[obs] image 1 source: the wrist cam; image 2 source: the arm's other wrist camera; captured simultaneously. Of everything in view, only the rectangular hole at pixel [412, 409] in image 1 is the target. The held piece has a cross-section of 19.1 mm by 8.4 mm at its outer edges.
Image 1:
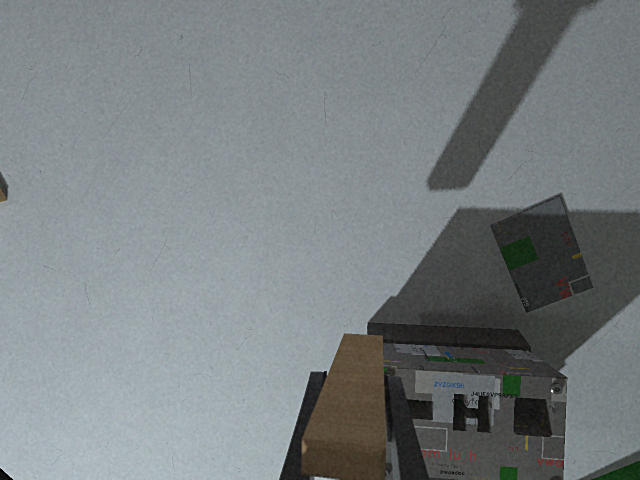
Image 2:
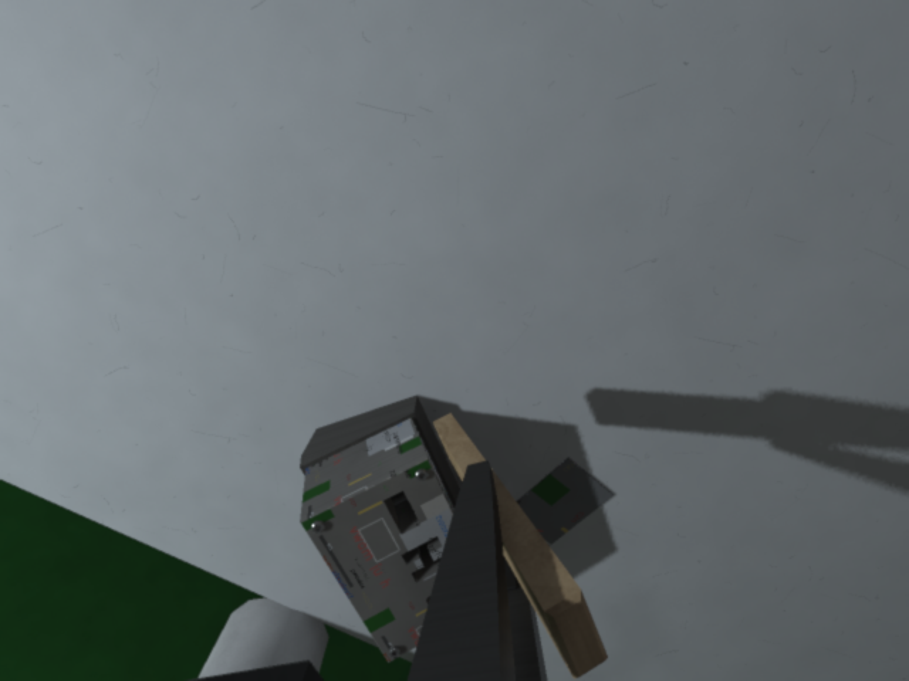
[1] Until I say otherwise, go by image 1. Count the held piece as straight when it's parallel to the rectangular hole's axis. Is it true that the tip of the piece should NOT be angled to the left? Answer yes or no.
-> no
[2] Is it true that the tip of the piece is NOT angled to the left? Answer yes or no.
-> yes
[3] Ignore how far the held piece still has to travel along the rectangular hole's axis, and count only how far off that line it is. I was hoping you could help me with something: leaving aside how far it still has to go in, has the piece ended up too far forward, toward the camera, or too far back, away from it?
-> forward
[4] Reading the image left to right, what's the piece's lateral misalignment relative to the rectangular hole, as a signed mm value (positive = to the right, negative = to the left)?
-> -16 mm
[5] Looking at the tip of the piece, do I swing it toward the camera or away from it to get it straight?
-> Toward
